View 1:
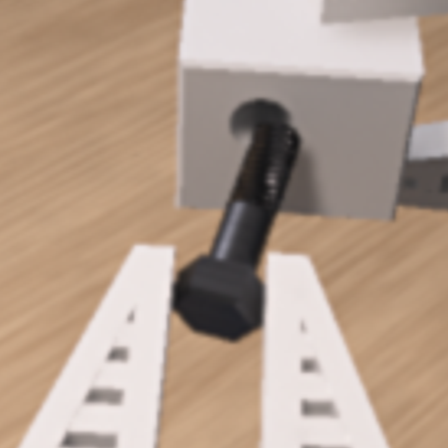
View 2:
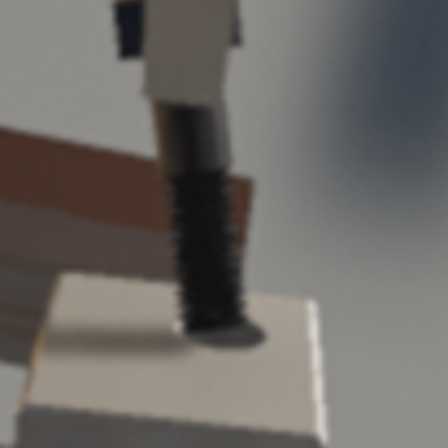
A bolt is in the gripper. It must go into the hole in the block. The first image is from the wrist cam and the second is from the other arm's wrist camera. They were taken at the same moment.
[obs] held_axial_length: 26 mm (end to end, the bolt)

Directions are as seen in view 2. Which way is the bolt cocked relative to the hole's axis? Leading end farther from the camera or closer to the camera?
closer

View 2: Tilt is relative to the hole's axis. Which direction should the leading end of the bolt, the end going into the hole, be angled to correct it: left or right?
left

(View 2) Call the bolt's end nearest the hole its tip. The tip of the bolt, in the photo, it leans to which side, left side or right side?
right

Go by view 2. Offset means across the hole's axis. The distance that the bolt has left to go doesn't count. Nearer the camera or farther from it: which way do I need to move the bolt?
Farther from it.

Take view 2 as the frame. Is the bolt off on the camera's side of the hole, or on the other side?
the camera's side

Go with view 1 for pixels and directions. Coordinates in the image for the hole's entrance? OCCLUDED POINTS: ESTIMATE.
(261, 124)

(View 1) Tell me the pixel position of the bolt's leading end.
(278, 135)

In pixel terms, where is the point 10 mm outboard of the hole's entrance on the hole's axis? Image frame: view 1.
(259, 180)

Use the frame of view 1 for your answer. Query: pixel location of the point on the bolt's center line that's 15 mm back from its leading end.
(242, 237)

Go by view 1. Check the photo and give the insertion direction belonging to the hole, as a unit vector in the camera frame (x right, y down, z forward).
[0.03, -0.71, 0.70]

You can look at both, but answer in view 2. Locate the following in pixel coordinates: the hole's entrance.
(220, 331)

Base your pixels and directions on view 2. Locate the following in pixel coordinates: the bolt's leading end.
(214, 328)

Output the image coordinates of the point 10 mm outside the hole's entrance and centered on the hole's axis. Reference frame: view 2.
(235, 212)

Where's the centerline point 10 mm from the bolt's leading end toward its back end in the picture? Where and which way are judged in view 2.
(199, 201)

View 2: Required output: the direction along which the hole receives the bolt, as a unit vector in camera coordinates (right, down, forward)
[-0.10, 0.87, 0.48]

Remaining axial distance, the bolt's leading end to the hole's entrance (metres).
0.0011 m

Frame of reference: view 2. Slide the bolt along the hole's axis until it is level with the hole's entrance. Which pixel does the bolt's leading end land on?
(213, 340)

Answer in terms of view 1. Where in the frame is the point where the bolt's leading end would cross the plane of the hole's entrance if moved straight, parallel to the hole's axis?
(278, 129)

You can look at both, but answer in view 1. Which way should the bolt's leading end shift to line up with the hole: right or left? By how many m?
0.0021 m left
